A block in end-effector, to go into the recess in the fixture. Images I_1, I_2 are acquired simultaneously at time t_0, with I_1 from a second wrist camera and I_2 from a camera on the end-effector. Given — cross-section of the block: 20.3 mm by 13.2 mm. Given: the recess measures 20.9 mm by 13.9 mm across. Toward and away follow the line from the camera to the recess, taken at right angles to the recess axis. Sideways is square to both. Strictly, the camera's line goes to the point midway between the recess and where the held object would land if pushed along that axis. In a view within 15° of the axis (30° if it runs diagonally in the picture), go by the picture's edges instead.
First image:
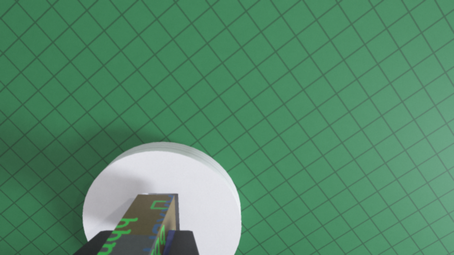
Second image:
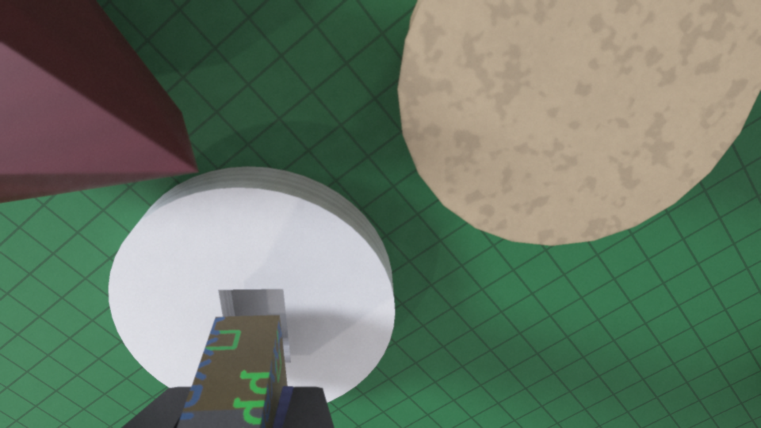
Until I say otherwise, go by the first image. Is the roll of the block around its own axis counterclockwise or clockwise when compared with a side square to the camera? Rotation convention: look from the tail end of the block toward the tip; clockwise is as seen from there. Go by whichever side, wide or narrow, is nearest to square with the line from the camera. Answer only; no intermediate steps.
counterclockwise

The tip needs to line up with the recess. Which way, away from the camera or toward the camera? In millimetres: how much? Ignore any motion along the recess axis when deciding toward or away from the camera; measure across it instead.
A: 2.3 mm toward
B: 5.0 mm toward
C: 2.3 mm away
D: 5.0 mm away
C

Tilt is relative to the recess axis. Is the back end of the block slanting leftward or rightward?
It slants leftward.

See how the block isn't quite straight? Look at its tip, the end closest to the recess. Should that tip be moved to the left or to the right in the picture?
Left
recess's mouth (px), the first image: [161, 217]
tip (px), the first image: [157, 219]
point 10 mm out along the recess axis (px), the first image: [155, 233]
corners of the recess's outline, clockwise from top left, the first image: [141, 193], [178, 193], [180, 241], [145, 240]
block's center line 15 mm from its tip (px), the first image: [145, 245]
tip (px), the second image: [253, 352]
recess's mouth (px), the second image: [255, 327]
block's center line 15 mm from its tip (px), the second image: [240, 408]
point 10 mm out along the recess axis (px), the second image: [247, 359]
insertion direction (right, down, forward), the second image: [-0.02, -0.46, 0.89]
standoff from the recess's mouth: 5.1 mm
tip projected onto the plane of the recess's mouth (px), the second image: [257, 336]
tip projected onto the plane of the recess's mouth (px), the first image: [160, 212]

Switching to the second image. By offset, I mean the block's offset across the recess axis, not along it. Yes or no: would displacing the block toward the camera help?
Yes

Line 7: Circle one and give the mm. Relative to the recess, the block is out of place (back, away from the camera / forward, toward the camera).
Back, away from the camera, 2.4 mm
